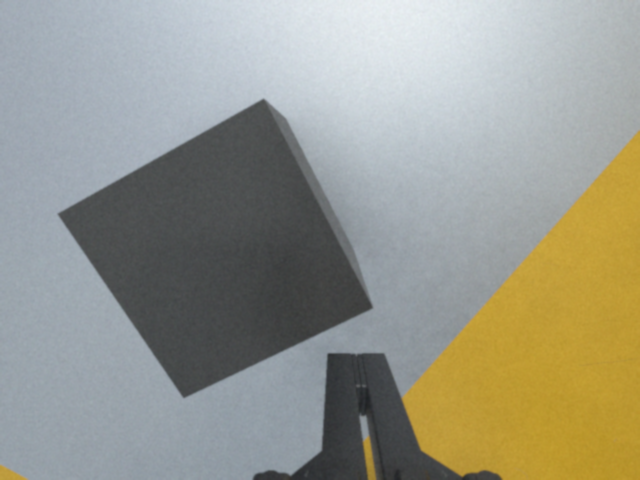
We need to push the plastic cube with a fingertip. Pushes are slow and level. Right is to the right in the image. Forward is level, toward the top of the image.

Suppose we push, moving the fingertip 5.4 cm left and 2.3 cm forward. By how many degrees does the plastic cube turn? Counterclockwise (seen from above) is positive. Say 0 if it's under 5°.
-33

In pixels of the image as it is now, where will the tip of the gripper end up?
[187, 302]
